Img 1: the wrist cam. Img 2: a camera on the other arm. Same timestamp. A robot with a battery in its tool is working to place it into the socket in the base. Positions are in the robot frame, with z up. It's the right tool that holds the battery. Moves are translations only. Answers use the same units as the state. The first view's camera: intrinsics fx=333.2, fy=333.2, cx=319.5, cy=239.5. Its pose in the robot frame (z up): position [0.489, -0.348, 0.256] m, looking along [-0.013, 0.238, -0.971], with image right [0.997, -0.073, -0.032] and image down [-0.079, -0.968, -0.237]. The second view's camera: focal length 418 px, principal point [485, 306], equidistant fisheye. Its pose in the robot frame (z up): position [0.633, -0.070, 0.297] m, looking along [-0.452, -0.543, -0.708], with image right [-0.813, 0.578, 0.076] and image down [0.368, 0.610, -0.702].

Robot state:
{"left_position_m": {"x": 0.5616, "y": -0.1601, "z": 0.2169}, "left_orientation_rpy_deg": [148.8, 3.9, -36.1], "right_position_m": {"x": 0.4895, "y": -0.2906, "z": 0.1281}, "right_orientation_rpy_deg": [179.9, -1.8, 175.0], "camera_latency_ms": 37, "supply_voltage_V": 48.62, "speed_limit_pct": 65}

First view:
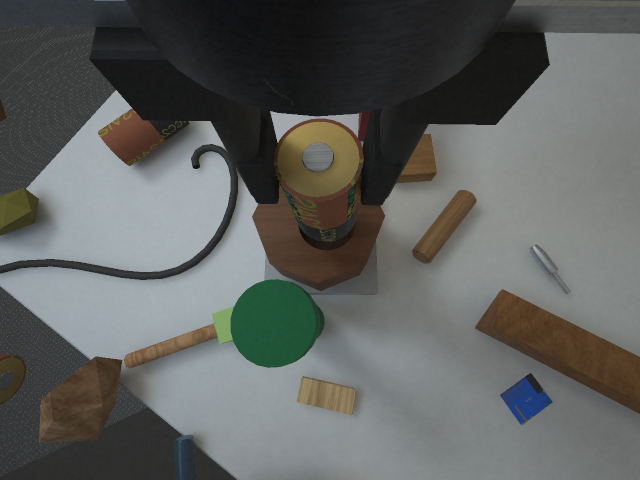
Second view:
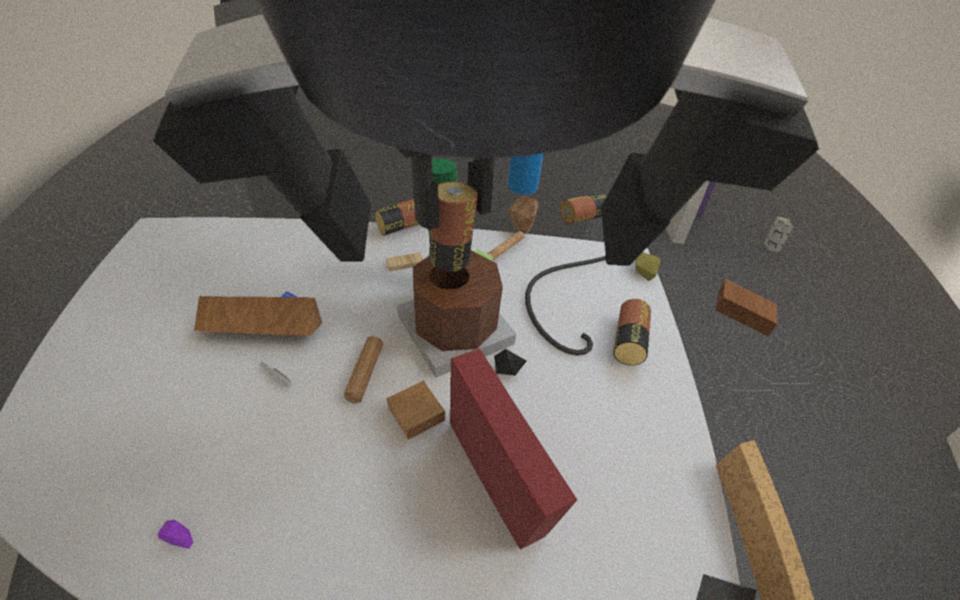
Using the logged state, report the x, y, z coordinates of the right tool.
{"x": 0.4895, "y": -0.2906, "z": 0.1281}
